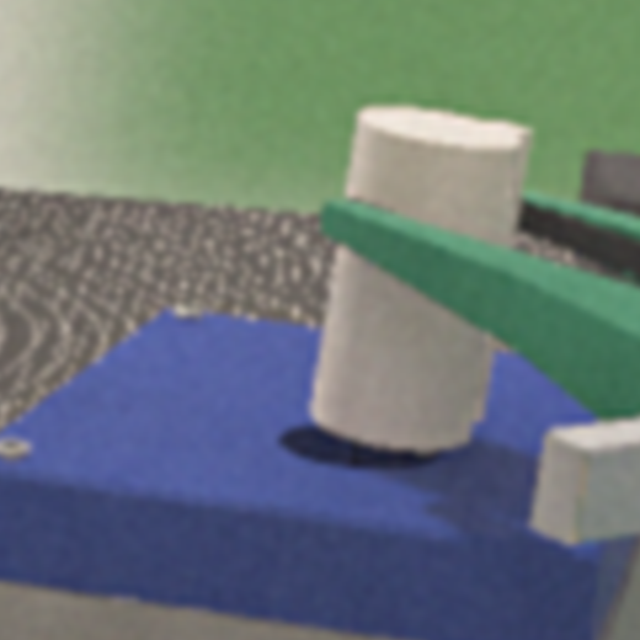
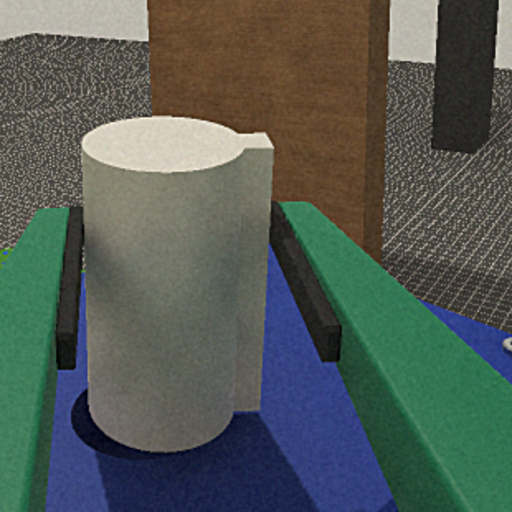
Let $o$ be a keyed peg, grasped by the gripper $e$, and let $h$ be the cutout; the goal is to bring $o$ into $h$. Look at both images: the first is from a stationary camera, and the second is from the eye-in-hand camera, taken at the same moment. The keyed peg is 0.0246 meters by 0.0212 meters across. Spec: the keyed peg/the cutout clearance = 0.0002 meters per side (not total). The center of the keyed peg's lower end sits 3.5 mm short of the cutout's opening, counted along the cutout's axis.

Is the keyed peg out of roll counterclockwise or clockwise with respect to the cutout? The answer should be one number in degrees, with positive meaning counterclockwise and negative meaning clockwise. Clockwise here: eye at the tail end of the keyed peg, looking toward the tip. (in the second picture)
-38
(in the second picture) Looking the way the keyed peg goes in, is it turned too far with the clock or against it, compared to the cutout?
With it
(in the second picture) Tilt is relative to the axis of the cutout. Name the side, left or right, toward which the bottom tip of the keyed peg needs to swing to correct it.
right
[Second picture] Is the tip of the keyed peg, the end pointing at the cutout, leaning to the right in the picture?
No
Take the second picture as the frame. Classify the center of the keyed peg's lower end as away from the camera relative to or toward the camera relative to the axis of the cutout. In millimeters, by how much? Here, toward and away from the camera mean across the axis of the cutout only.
toward, 2.5 mm
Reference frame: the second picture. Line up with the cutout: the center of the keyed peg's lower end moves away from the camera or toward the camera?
away
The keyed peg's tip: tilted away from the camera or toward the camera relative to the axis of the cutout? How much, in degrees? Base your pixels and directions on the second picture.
away, 3°
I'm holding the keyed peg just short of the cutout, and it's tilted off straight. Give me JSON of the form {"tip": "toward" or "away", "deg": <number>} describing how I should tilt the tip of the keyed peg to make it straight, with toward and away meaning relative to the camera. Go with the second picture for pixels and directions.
{"tip": "toward", "deg": 3}
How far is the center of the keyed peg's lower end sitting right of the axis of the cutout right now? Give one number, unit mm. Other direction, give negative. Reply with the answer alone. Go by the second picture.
2.9
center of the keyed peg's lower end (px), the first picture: [390, 422]
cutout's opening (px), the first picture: [359, 445]
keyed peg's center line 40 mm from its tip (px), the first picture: [439, 128]
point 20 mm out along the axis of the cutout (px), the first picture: [373, 297]
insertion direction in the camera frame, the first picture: [-0.10, 0.99, 0.13]
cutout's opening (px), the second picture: [142, 410]
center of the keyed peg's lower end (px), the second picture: [161, 400]
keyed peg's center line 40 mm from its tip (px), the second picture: [162, 142]
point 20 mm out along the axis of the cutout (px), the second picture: [135, 289]
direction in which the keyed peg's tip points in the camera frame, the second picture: [0.01, 0.95, 0.30]
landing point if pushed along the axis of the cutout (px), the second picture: [161, 420]
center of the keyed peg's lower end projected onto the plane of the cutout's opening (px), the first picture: [388, 448]
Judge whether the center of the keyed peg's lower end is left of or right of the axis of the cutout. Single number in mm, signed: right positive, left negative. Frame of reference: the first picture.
3.8
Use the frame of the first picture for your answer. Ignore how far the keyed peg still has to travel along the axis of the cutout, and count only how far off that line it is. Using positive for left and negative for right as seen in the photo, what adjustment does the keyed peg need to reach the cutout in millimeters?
+3.8 mm
